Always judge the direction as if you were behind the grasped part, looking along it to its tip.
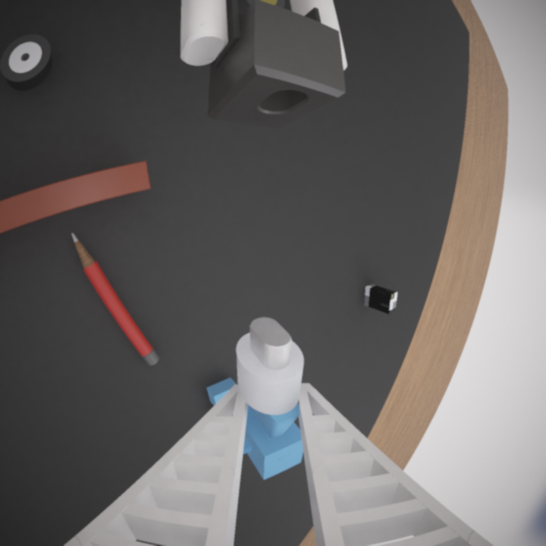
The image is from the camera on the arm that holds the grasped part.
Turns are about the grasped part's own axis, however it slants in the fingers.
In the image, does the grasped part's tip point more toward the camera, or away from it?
Toward
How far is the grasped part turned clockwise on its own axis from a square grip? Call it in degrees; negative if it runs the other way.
29
